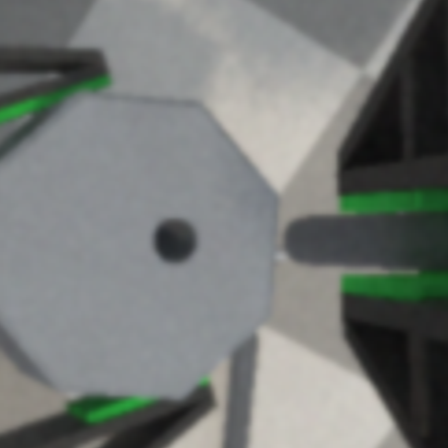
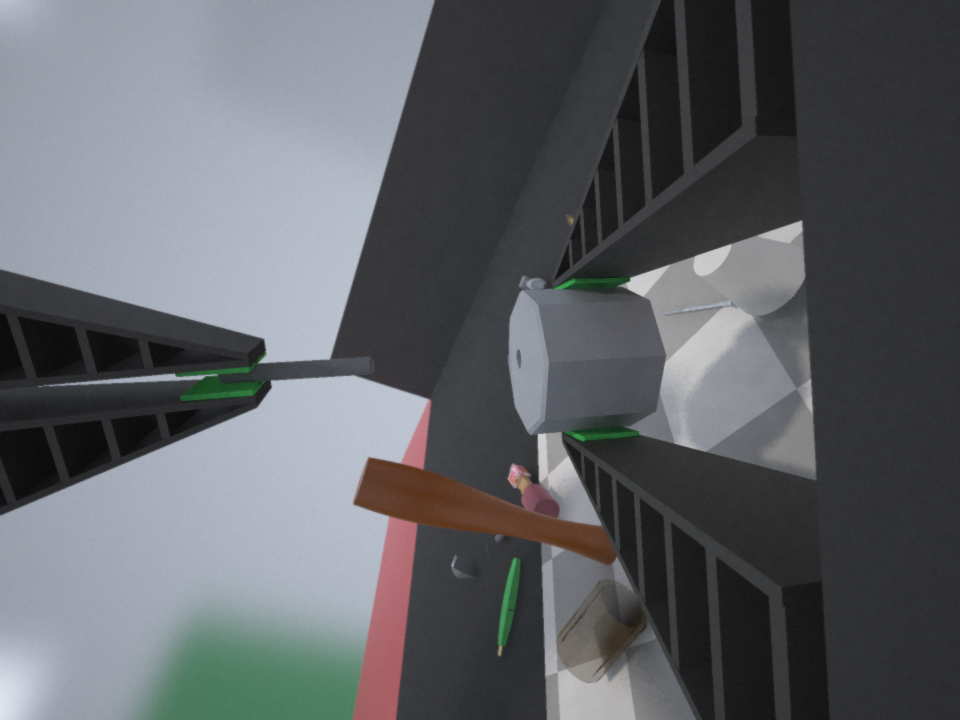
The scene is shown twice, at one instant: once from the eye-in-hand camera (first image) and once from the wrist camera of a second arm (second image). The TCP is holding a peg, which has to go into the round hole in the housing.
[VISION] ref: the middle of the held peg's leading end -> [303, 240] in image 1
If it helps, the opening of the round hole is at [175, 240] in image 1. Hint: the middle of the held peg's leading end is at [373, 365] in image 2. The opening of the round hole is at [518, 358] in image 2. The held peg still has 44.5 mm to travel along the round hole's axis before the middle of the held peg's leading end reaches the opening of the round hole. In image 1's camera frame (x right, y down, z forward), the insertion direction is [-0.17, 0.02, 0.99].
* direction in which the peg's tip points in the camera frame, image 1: [-0.17, 0.02, 0.99]
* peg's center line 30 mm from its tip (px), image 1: [418, 241]

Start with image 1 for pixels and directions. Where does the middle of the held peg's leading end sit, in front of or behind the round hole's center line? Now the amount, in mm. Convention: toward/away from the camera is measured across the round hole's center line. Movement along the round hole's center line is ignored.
behind, 2.2 mm
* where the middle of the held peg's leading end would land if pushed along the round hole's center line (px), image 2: [516, 357]
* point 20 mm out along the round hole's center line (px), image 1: [218, 240]

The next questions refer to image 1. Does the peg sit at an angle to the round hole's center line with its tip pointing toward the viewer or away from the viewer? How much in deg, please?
0°
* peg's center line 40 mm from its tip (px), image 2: [231, 374]

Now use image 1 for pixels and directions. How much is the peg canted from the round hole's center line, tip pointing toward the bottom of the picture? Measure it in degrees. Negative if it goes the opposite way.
0
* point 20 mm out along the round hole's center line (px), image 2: [454, 362]
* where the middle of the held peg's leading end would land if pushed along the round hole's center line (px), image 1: [191, 239]
